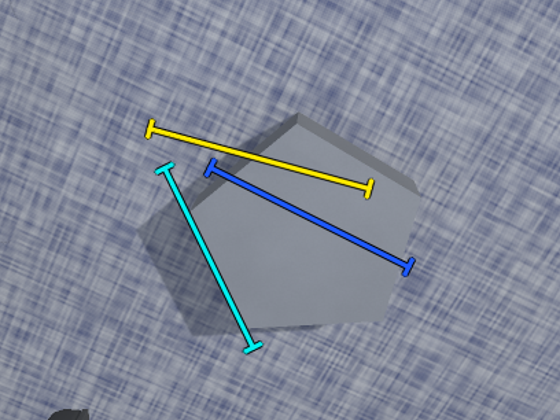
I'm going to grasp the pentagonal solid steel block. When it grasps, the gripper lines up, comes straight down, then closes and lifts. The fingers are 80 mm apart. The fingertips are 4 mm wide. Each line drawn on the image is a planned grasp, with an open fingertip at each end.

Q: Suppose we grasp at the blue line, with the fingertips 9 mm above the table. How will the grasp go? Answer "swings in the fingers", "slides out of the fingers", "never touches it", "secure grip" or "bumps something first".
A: secure grip
